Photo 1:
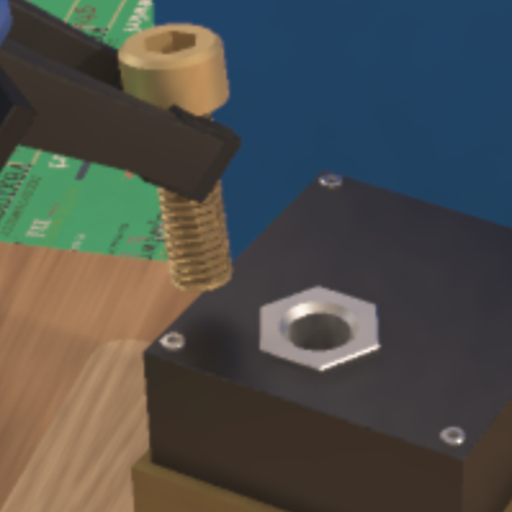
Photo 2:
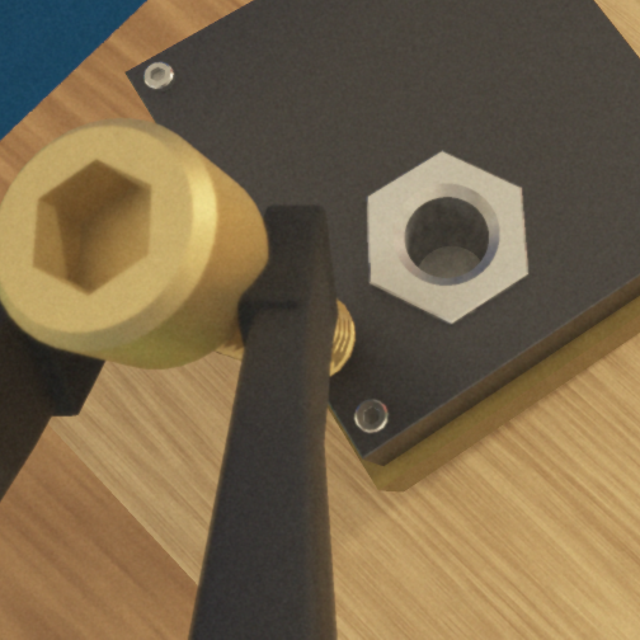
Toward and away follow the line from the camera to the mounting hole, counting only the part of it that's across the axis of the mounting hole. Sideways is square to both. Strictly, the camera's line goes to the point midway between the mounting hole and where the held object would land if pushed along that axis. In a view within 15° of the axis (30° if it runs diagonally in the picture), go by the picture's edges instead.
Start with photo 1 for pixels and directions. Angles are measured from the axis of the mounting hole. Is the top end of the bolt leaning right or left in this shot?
Left.

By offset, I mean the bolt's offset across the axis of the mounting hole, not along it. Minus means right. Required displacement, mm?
-28.9 mm

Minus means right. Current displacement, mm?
28.9 mm

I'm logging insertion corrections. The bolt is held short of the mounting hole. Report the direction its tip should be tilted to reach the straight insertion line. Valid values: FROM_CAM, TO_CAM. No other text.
FROM_CAM

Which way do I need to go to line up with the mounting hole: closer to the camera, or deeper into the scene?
Closer to the camera.

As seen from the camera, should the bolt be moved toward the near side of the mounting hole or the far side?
near

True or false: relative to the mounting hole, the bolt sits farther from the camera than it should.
True
